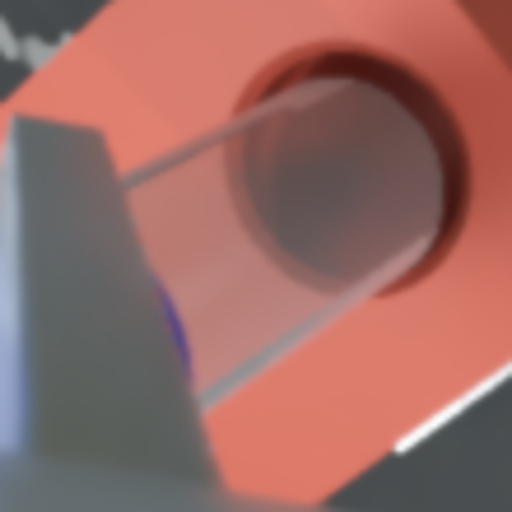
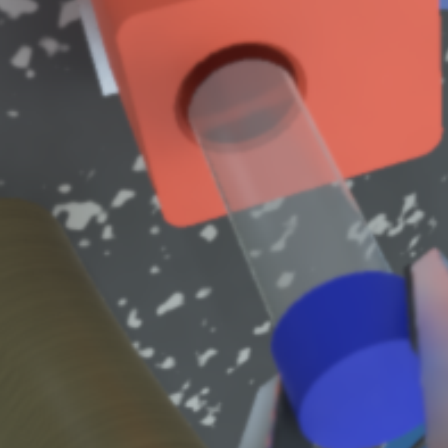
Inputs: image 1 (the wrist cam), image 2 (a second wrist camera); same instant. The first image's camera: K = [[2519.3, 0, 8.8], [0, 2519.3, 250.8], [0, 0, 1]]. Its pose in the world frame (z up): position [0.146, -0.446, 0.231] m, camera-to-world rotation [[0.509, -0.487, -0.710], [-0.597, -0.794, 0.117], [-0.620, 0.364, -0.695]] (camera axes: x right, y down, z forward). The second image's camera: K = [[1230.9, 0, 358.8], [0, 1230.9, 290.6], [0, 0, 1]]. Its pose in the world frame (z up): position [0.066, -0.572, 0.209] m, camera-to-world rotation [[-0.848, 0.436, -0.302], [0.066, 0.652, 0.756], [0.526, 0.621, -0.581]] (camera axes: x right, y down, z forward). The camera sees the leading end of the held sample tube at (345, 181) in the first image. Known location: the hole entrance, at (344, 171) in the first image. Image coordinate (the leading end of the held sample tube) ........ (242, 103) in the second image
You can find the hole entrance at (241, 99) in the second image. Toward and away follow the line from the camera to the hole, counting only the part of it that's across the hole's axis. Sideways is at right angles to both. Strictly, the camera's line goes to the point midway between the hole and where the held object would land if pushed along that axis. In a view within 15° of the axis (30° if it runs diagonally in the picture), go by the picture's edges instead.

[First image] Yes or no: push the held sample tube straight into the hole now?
Yes. It's lined up and straight, so slide it straight in.

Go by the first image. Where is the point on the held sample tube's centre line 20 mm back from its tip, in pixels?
(251, 237)

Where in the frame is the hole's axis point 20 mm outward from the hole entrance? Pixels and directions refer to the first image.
(251, 225)

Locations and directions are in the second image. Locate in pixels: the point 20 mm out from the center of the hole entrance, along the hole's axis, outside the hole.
(275, 171)

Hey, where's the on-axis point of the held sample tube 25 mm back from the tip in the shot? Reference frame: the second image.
(285, 196)

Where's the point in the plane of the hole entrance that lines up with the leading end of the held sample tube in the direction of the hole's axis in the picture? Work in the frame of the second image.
(238, 96)

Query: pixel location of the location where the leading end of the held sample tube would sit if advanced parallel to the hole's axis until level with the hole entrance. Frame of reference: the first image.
(353, 175)
